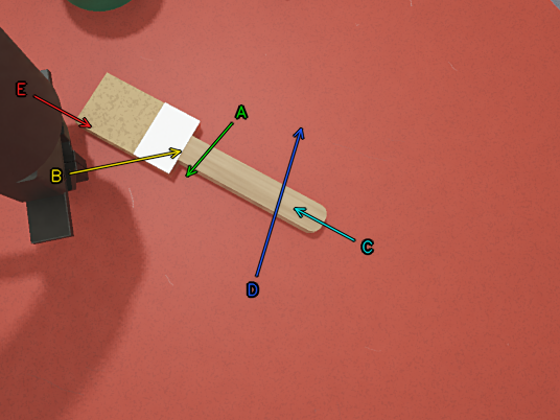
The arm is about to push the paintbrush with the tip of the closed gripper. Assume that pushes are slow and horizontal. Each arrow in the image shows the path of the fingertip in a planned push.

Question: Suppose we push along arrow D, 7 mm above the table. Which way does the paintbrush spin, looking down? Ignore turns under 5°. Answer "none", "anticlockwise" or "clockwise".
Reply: anticlockwise
